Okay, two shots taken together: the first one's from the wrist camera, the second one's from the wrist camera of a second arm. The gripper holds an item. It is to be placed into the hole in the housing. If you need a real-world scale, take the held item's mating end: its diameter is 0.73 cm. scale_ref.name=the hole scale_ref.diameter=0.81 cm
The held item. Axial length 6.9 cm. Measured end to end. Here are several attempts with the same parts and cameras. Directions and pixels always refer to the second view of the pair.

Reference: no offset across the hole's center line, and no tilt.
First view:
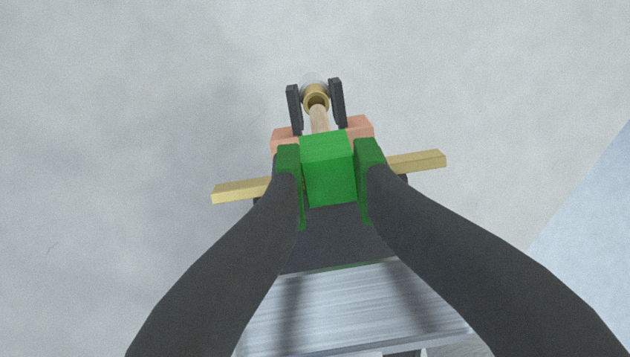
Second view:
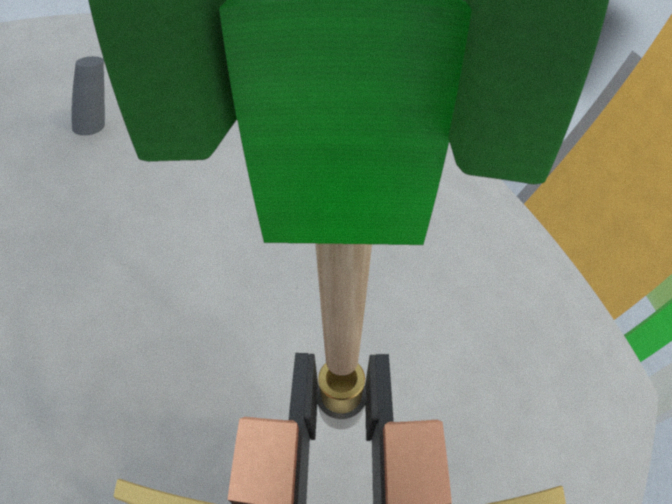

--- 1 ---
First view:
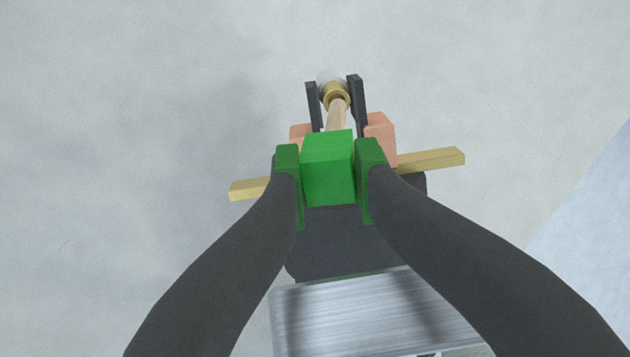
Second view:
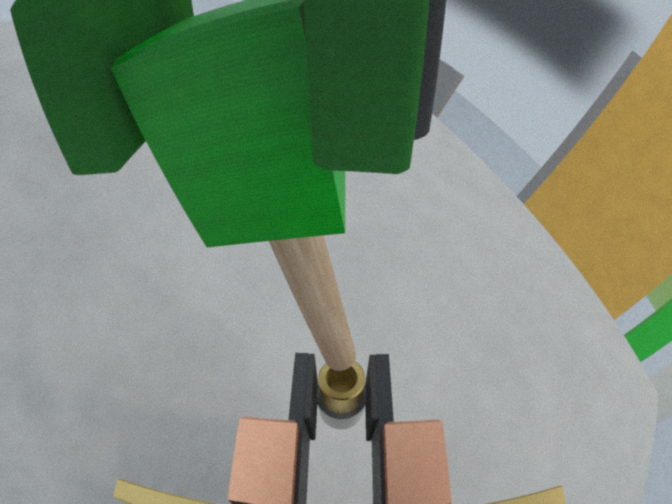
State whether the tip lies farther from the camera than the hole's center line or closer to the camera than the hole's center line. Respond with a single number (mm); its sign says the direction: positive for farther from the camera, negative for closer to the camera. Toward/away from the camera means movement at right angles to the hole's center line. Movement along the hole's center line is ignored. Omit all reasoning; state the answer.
1.5
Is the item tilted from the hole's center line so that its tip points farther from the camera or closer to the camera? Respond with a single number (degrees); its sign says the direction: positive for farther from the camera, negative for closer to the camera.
0
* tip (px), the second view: (340, 355)
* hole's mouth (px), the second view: (341, 377)

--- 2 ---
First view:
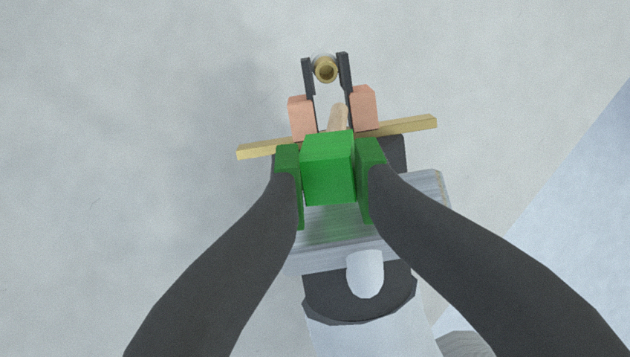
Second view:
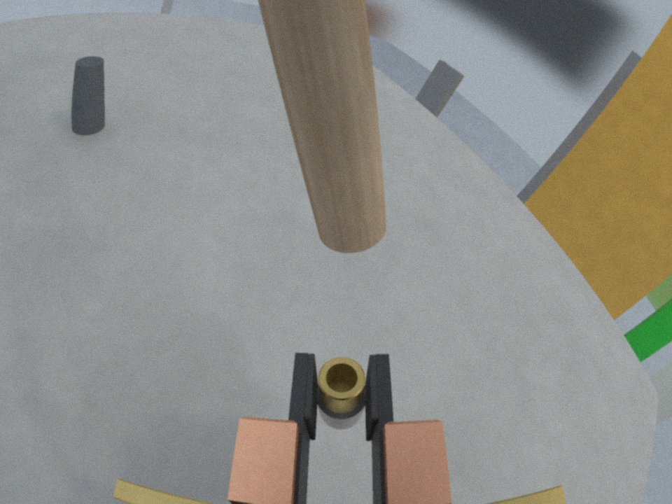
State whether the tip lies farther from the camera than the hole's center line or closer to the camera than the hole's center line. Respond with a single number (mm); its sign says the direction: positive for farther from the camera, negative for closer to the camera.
-3.7
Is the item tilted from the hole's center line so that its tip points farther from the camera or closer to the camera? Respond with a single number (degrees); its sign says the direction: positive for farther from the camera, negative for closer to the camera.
0
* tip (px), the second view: (352, 227)
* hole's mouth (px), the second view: (341, 377)
